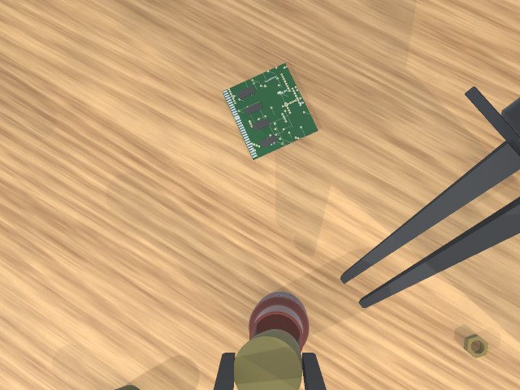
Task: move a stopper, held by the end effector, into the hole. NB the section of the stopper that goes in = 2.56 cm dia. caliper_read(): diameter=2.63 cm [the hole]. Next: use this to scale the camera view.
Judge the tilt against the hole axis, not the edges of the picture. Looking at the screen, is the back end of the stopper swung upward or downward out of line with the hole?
downward

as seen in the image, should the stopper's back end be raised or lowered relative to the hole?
it should be raised.

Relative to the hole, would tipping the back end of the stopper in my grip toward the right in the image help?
Yes

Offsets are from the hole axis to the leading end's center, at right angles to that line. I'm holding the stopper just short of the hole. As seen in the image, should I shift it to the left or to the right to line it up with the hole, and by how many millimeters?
To the left, 1.3 mm

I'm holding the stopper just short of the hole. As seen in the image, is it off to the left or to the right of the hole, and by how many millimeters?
To the right, 1.3 mm

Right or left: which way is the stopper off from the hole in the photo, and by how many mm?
Right, 1.3 mm
